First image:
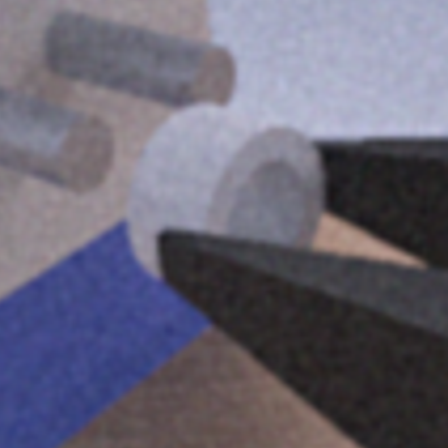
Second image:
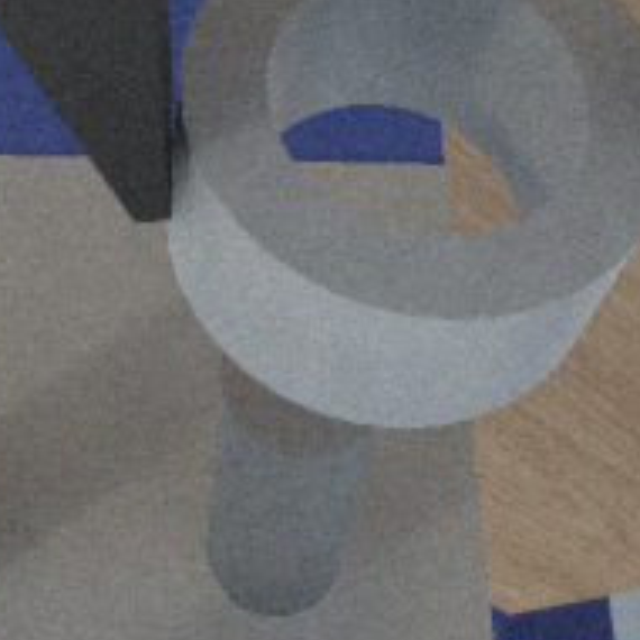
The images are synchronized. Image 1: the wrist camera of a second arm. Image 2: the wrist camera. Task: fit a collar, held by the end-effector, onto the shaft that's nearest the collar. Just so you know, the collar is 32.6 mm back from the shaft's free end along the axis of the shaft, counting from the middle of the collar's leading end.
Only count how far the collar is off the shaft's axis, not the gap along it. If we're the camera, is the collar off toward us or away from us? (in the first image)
toward us
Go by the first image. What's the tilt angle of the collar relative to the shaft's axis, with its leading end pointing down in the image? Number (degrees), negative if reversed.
0
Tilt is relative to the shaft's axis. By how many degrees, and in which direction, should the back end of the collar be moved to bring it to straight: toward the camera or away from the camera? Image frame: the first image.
3°, away from the camera
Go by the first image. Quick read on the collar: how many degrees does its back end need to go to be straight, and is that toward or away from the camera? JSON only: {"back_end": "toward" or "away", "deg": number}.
{"back_end": "away", "deg": 3}
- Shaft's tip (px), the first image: (87, 155)
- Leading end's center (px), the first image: (191, 194)
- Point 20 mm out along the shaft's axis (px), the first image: (157, 178)
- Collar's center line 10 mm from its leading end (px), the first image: (229, 207)
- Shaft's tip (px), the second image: (304, 376)
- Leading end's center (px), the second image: (382, 223)
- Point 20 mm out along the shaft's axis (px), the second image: (322, 279)
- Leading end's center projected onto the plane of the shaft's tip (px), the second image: (343, 392)
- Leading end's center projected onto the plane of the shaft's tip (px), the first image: (74, 155)
